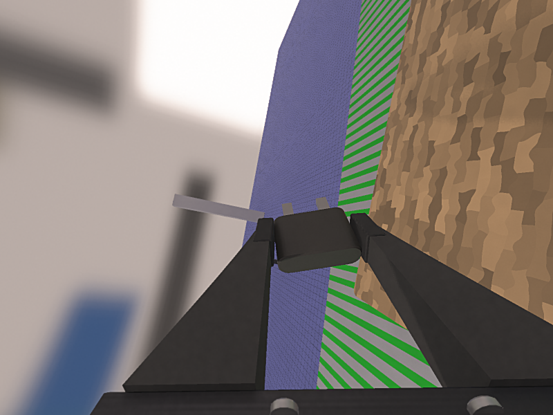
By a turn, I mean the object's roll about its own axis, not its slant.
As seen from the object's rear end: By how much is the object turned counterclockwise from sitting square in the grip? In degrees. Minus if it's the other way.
4
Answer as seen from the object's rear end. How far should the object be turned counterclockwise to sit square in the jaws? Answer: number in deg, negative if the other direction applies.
-4
